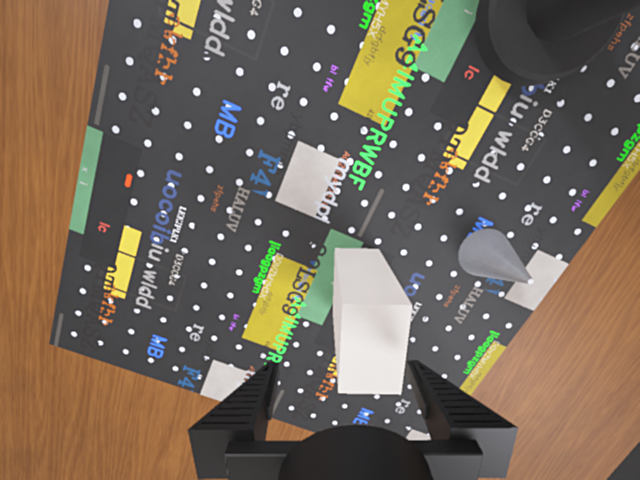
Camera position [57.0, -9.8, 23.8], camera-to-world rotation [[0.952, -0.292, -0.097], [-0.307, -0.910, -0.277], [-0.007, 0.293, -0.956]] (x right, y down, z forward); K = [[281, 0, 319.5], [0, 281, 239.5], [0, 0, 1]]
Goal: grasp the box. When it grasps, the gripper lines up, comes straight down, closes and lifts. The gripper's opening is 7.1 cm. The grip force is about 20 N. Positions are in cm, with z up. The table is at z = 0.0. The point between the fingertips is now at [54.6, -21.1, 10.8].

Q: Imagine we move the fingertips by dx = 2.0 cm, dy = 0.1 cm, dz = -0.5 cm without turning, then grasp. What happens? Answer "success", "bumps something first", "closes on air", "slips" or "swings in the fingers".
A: closes on air

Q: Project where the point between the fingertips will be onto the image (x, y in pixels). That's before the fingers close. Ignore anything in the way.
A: [374, 350]

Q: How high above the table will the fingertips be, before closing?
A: 10.3 cm

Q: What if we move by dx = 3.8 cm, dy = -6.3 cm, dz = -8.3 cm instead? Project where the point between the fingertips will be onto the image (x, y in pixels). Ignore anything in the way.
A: [396, 344]

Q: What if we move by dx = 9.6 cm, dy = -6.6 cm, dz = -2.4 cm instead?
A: [504, 382]
